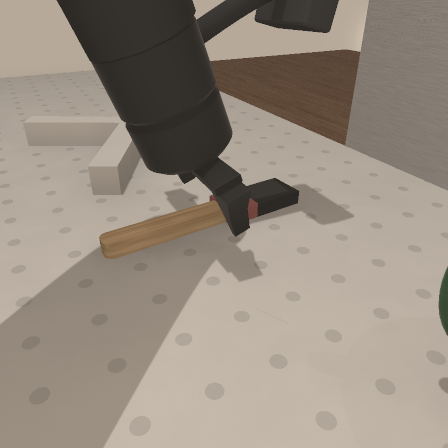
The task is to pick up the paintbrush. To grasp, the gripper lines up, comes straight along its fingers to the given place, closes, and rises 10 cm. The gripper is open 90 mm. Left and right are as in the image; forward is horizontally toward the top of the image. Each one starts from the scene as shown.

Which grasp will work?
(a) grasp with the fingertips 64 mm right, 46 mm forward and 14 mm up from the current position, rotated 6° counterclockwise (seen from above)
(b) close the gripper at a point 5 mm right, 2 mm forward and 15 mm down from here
(b)

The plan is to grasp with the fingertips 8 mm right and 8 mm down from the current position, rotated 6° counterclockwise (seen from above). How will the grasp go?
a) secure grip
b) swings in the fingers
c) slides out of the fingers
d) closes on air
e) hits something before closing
a

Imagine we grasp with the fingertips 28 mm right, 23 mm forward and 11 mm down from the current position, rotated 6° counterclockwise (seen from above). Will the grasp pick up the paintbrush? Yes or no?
Yes

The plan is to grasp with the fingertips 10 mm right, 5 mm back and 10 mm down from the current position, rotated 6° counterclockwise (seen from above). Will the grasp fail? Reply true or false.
false

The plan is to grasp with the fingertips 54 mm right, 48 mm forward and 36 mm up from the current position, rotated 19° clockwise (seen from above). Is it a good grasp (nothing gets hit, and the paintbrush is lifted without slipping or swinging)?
No

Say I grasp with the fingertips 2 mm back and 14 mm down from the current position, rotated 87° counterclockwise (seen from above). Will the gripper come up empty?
Yes

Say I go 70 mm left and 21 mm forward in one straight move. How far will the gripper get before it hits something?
About 54 mm

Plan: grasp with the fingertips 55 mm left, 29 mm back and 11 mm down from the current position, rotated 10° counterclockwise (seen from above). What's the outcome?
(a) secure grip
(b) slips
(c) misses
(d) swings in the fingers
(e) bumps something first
a

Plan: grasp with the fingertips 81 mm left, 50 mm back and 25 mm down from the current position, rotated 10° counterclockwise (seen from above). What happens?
A finger hits the table on the way in.

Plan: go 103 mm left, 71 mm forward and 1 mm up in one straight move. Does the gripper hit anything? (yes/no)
yes
